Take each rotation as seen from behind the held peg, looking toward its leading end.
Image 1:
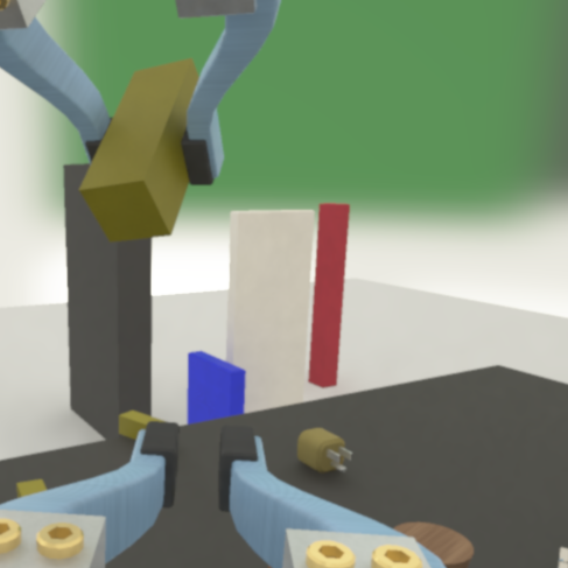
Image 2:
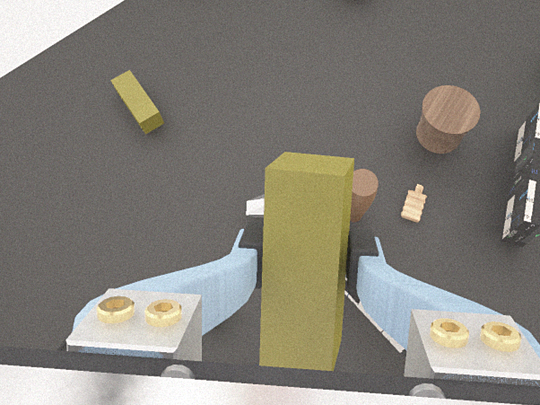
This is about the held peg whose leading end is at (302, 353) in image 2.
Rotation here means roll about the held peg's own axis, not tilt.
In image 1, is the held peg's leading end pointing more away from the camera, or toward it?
Toward

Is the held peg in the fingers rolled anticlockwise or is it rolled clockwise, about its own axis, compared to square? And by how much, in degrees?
Clockwise, 11 deg

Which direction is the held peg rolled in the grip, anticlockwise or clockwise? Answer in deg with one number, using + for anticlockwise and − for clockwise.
-11
